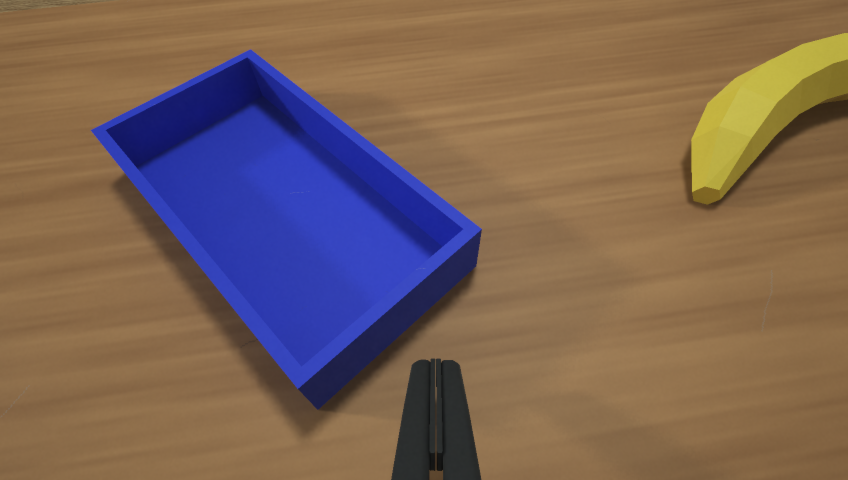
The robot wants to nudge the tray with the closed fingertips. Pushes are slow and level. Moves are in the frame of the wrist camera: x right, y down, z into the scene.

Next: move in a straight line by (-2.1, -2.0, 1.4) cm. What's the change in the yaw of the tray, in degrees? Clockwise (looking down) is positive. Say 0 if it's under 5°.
0

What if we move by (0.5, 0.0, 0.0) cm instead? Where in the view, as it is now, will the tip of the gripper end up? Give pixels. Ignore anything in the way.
(453, 366)

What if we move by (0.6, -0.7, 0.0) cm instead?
(458, 342)
